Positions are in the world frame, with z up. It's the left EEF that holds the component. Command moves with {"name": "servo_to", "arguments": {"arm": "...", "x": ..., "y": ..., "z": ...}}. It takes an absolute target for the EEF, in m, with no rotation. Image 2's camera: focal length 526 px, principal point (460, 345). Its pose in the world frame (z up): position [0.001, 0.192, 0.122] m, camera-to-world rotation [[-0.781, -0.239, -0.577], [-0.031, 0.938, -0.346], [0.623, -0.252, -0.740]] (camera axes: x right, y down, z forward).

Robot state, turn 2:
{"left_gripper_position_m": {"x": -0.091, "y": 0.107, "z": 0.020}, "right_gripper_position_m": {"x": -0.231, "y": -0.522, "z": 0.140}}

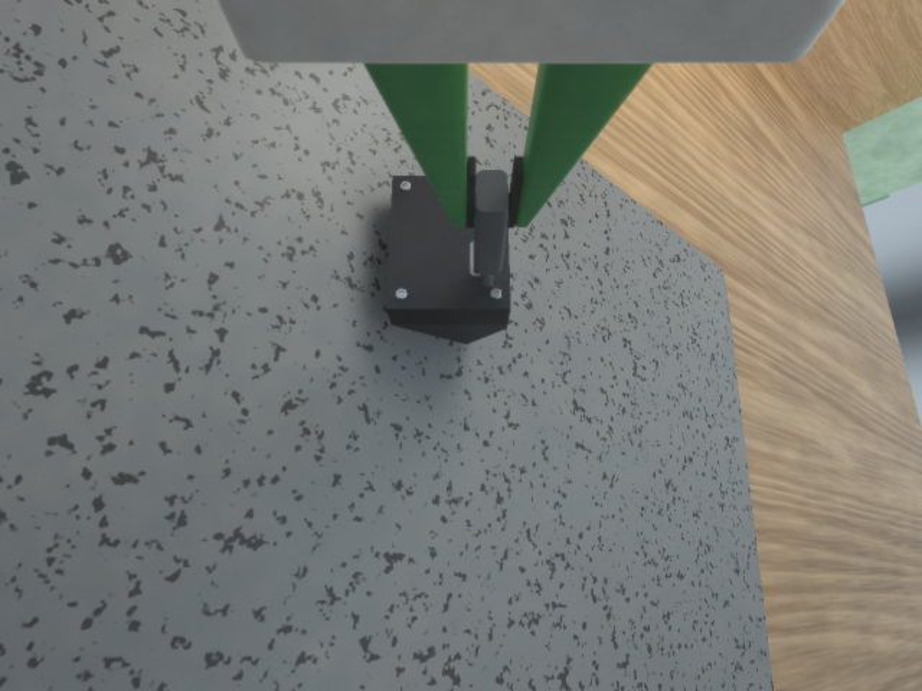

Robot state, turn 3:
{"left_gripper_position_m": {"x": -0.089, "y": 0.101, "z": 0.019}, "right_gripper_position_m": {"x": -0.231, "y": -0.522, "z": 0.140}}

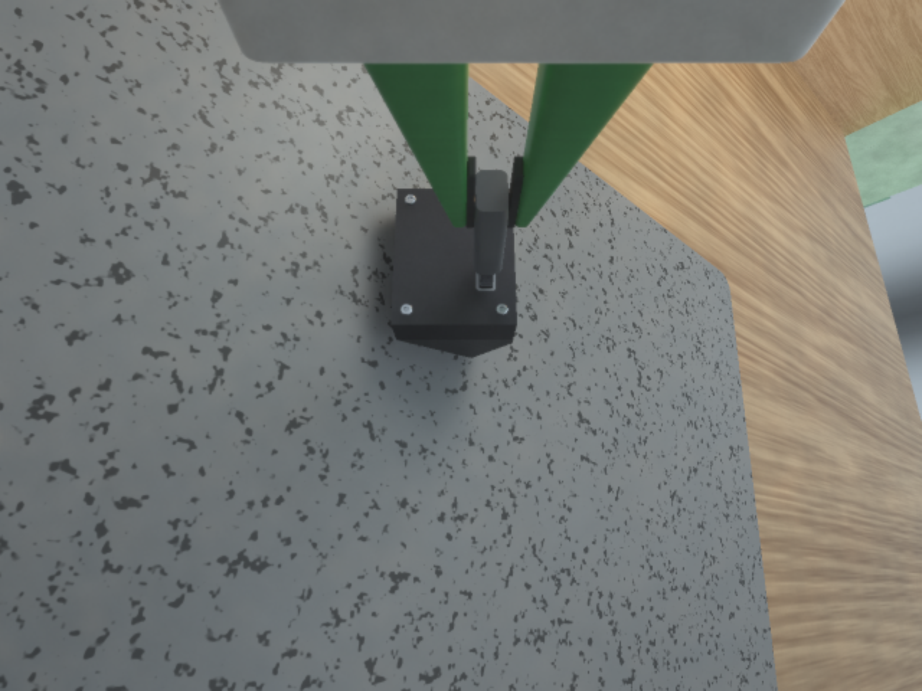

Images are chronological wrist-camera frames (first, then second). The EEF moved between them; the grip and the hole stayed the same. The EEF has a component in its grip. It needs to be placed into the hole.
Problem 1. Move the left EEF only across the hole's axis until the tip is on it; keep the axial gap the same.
{"name": "servo_to", "arguments": {"arm": "left", "x": -0.089, "y": 0.101, "z": 0.019}}
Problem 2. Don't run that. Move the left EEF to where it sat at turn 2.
{"name": "servo_to", "arguments": {"arm": "left", "x": -0.091, "y": 0.107, "z": 0.020}}
